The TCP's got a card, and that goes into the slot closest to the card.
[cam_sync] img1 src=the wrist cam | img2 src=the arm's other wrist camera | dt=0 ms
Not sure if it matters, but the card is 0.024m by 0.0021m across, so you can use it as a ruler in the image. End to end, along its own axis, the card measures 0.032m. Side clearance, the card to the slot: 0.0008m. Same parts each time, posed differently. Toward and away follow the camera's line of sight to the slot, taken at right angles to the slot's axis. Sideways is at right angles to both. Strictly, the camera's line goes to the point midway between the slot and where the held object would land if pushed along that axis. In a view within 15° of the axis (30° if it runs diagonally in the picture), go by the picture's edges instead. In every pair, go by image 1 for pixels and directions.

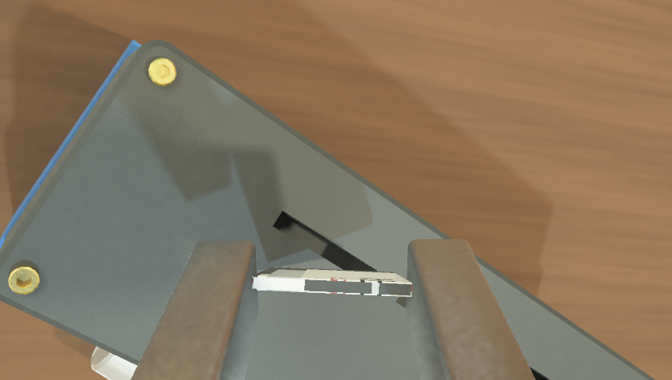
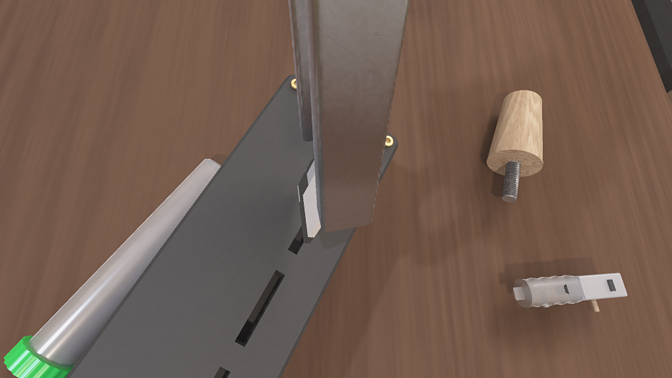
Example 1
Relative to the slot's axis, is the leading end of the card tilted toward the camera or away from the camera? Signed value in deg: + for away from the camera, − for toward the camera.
24.1
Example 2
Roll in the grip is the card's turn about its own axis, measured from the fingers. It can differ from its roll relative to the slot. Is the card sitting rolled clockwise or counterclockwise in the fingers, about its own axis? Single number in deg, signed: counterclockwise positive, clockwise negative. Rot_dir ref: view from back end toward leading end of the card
-3.0

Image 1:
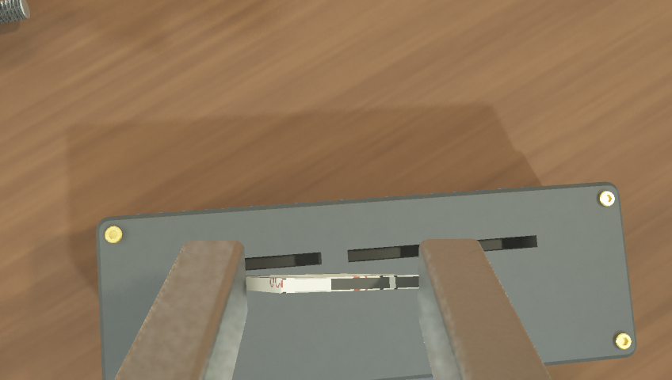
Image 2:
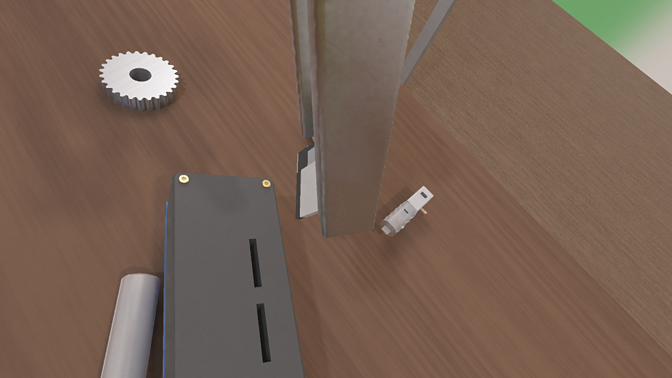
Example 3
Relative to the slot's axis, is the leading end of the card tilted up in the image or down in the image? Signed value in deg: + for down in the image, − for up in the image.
1.6
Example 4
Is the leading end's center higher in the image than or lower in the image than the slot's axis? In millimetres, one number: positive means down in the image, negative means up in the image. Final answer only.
2.1
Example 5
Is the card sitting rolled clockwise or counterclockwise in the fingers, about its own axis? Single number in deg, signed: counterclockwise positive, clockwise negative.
0.5
